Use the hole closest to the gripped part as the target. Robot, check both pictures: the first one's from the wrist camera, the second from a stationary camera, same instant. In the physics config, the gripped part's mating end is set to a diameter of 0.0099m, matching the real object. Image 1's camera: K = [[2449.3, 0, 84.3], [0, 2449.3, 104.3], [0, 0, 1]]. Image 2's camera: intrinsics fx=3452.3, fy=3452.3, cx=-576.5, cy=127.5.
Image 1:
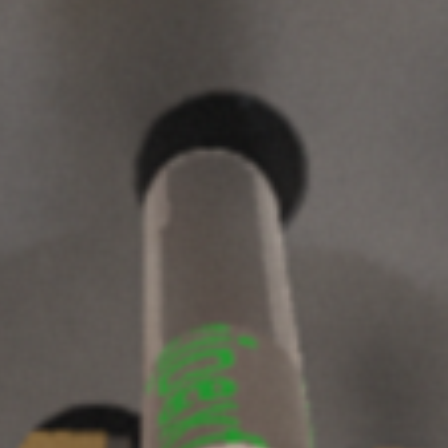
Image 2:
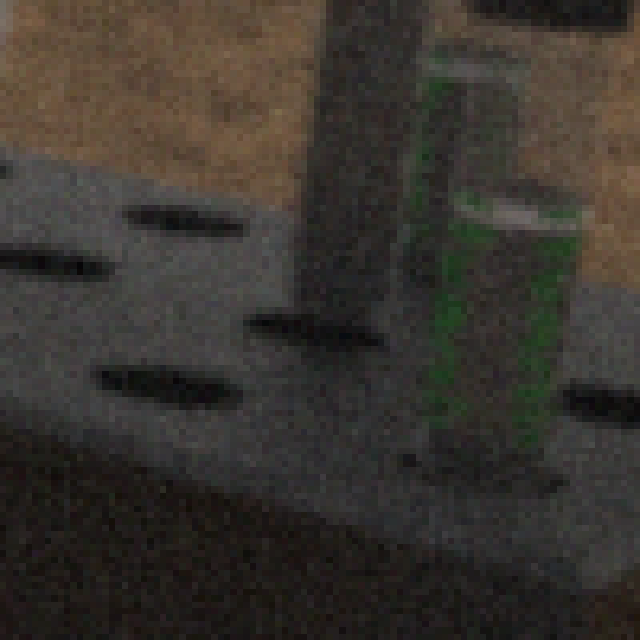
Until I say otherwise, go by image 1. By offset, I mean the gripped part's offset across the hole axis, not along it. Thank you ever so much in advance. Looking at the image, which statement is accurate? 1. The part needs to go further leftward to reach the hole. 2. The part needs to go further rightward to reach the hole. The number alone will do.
2
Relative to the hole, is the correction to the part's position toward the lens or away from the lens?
Toward the lens
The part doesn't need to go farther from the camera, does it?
No, it doesn't.
